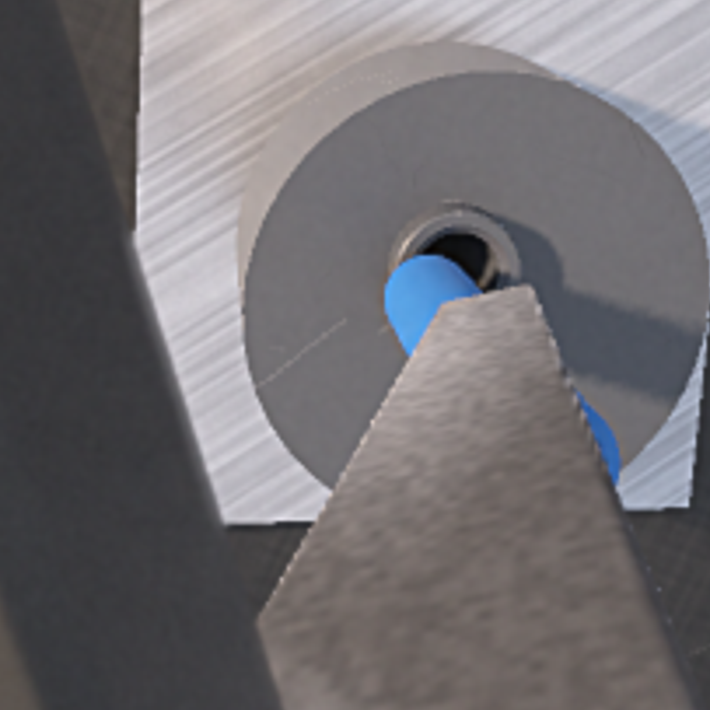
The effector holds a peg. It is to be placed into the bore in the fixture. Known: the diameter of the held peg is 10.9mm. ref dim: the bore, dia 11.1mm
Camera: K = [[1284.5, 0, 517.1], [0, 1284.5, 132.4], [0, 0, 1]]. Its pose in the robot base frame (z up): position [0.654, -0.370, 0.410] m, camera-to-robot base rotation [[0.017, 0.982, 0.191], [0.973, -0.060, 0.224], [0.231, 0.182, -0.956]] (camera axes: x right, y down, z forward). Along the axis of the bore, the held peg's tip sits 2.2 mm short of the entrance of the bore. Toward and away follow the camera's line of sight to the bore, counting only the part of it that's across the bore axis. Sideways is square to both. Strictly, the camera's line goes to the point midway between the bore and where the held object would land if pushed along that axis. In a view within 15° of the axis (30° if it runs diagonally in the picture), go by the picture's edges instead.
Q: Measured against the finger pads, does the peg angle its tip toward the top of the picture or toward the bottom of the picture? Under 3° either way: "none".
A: Down
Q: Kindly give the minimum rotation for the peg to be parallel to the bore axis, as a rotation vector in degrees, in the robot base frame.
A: [-1, 6, 0]
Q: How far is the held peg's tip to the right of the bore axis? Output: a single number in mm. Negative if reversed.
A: -4.9
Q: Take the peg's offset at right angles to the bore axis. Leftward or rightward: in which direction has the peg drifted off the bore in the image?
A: Leftward
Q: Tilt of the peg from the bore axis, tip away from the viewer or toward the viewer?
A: Away
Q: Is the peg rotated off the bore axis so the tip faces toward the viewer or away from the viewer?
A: Away
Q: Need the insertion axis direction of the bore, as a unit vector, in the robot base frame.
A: [0.00, 0.00, -1.00]
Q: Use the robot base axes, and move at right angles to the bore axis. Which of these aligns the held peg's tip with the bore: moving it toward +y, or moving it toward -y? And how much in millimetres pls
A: 4.7 mm +y
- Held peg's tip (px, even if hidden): (426, 295)
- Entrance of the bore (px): (459, 276)
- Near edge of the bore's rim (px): (438, 240)
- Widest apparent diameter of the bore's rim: 87 px
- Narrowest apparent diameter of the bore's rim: 81 px
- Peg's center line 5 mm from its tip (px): (431, 303)
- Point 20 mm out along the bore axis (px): (492, 326)
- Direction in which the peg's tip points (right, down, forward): [-0.21, -0.07, 0.98]
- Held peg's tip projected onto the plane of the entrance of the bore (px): (423, 290)
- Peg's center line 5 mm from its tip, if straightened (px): (432, 308)
